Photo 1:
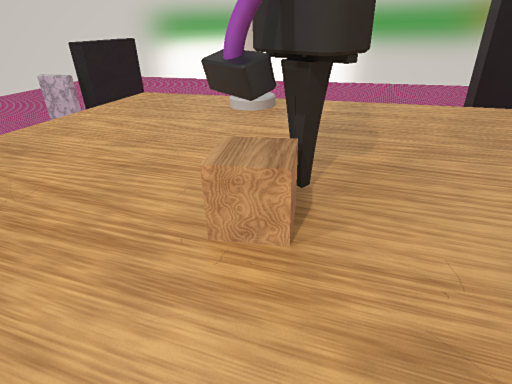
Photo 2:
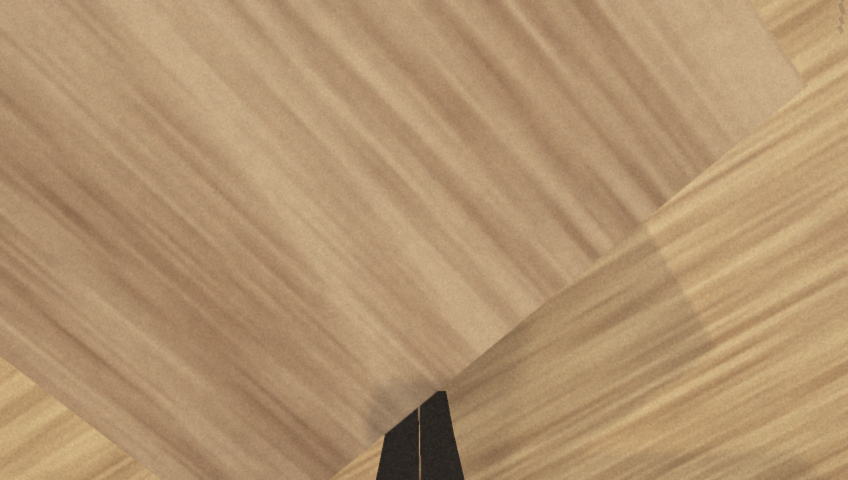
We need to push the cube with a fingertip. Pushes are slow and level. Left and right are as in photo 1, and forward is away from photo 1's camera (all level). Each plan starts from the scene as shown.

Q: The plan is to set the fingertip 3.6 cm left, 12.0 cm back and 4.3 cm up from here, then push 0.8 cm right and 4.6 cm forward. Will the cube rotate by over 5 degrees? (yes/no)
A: yes

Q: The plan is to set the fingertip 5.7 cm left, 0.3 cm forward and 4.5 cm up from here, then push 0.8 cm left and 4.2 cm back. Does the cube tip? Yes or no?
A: No

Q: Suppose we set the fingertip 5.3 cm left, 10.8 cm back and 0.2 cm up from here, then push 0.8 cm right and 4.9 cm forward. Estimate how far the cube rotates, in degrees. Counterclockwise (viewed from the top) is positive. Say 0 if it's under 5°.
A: 0

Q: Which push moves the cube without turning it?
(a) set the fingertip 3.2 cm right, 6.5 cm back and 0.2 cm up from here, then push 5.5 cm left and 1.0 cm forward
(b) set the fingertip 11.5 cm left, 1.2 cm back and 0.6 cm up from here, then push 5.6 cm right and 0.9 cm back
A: (a)

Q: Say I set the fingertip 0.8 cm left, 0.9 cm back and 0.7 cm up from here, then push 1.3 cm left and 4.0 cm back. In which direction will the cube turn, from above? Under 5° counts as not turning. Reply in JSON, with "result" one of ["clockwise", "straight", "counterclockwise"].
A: {"result": "clockwise"}

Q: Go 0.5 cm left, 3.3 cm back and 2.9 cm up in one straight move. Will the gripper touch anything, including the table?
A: Yes.

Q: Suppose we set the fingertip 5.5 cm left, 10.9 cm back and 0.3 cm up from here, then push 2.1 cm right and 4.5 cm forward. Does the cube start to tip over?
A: No

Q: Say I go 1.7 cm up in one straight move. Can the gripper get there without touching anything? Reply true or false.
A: true

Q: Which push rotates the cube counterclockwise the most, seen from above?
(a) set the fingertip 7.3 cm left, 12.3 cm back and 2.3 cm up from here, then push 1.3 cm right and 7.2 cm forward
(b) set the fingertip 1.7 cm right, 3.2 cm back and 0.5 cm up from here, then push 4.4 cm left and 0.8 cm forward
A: (b)

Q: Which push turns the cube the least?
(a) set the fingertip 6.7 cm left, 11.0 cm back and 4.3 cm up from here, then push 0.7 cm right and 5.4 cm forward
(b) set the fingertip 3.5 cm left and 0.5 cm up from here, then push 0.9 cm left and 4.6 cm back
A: (b)

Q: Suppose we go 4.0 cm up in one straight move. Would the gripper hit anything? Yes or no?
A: No

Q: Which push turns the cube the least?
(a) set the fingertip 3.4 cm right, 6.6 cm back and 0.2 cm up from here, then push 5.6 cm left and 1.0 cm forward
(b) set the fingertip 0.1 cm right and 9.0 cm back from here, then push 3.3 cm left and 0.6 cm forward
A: (a)

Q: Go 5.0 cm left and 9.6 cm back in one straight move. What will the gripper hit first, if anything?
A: The cube
